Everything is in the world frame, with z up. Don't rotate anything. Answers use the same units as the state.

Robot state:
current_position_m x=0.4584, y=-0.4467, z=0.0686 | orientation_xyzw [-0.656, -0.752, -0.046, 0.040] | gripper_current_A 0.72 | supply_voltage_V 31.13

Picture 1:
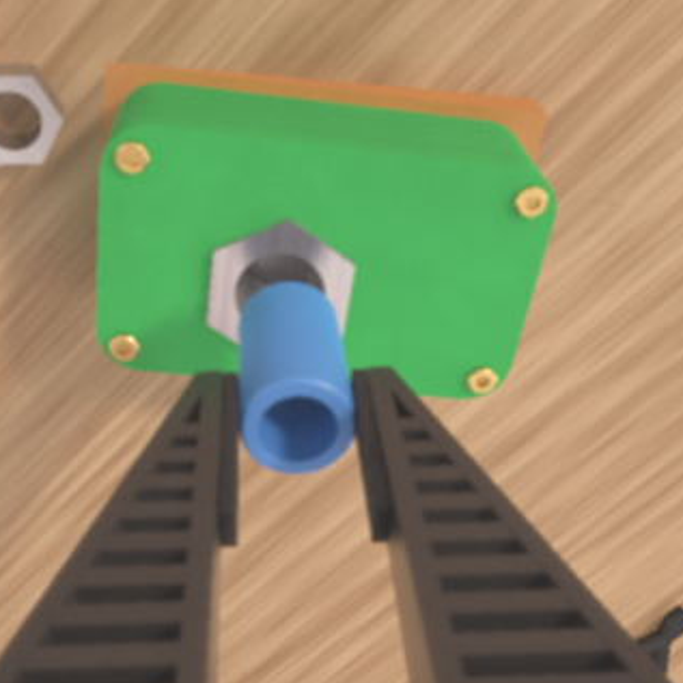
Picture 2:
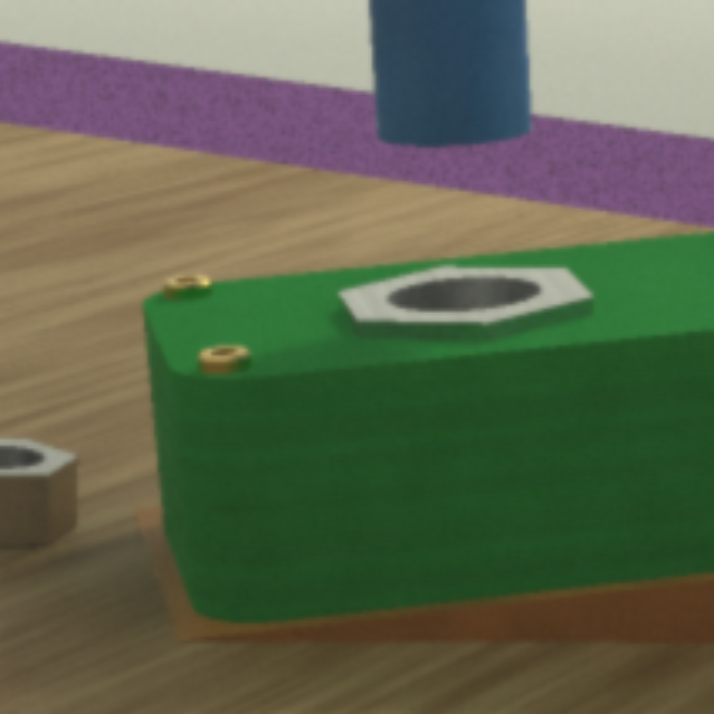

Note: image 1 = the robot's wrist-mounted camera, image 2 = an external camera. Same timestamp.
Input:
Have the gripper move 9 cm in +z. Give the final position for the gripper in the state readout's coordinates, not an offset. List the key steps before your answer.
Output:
Now at x=0.4584, y=-0.4467, z=0.0686
Move by x=0.0000, y=0.0000, z=0.0900
x: 0.4584 + 0.0000 = 0.4584
y: -0.4467 + 0.0000 = -0.4467
z: 0.0686 + 0.0900 = 0.1586
Final answer: x=0.4584, y=-0.4467, z=0.1586
